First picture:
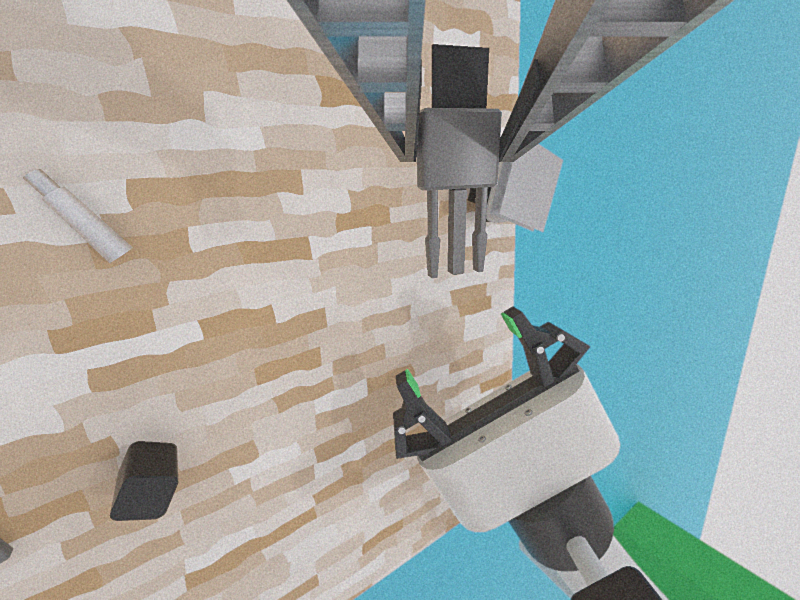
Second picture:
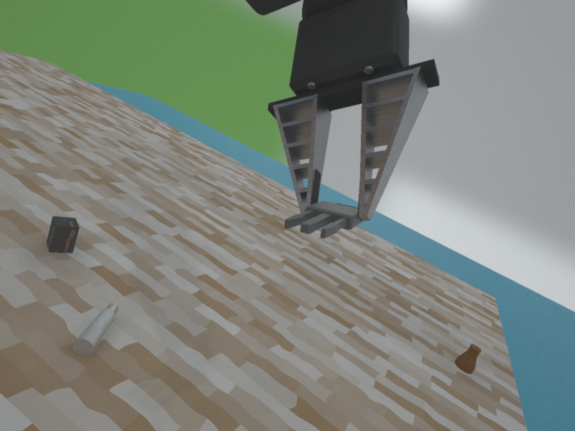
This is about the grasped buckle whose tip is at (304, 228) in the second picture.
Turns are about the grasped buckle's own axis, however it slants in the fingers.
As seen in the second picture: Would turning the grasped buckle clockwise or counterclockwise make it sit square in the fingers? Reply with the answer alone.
counterclockwise

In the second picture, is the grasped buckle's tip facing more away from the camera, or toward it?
toward
